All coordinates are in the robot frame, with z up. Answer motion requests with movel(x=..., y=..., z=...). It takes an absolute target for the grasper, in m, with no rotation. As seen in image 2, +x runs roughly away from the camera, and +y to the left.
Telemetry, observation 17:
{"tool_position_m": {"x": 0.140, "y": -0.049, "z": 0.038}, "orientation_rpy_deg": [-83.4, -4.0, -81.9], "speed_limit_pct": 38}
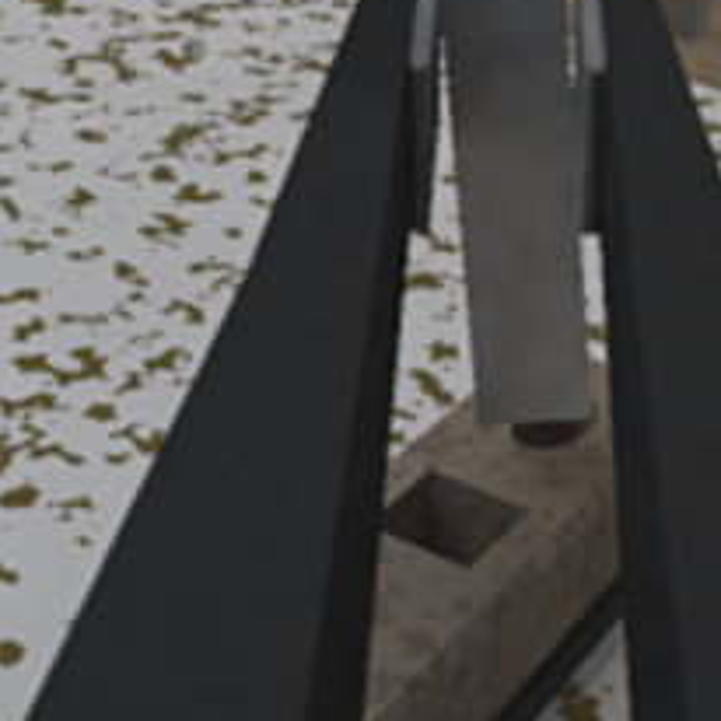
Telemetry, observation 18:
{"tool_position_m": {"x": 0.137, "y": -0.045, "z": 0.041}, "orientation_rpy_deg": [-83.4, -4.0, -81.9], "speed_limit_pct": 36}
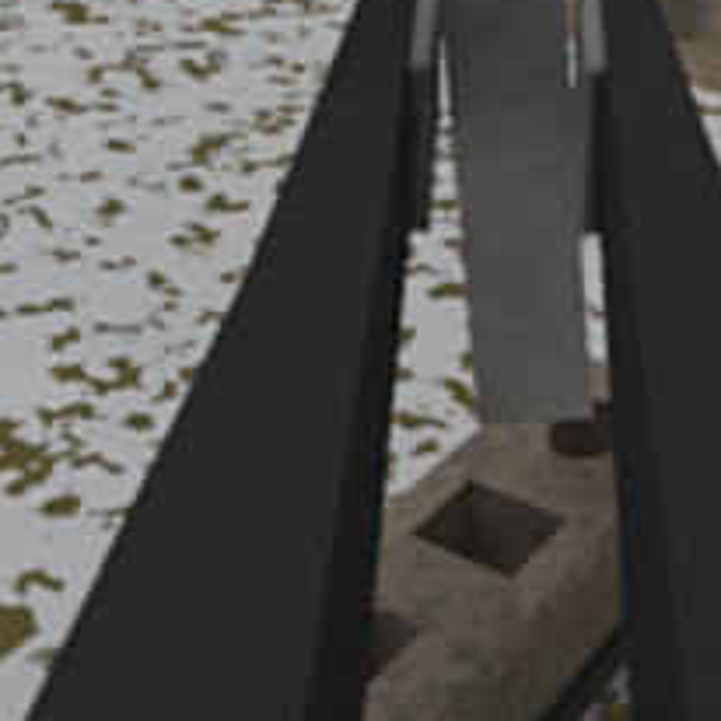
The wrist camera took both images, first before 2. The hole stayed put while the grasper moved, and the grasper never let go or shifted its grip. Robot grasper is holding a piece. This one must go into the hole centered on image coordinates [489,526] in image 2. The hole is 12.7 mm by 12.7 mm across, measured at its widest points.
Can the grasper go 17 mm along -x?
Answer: movel(x=0.120, y=-0.045, z=0.041)

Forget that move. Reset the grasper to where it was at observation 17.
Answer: movel(x=0.140, y=-0.049, z=0.038)
